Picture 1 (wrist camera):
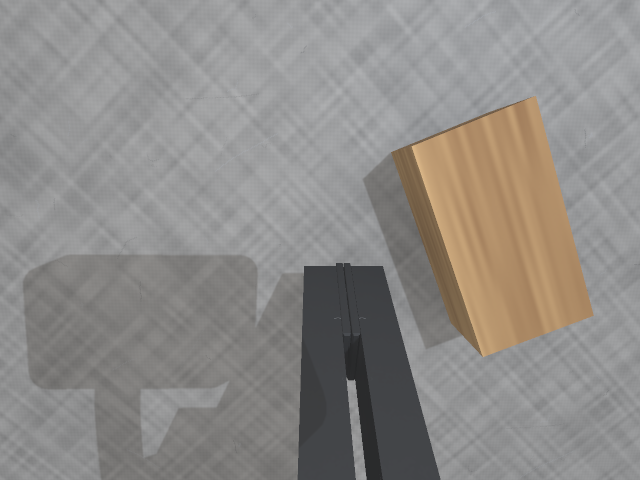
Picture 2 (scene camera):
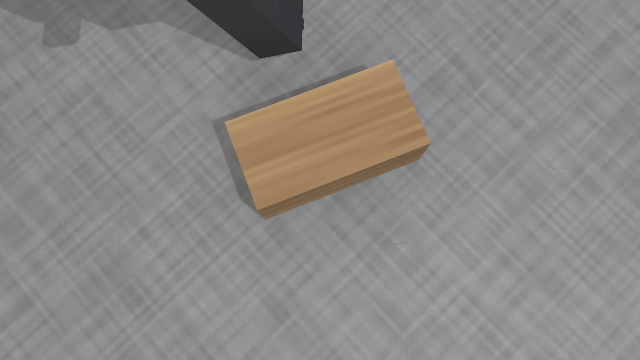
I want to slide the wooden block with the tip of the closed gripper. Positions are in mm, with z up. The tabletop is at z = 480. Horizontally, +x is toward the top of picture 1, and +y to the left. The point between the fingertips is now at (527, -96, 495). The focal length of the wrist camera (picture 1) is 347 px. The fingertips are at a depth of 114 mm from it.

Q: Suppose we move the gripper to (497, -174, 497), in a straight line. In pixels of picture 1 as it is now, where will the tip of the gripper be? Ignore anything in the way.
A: (569, 370)

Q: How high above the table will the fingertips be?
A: 17 mm

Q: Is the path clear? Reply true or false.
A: false

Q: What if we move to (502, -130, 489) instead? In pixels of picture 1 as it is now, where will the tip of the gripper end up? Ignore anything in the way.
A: (435, 346)

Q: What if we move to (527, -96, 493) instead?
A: (341, 284)

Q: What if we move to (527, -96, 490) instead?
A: (343, 280)
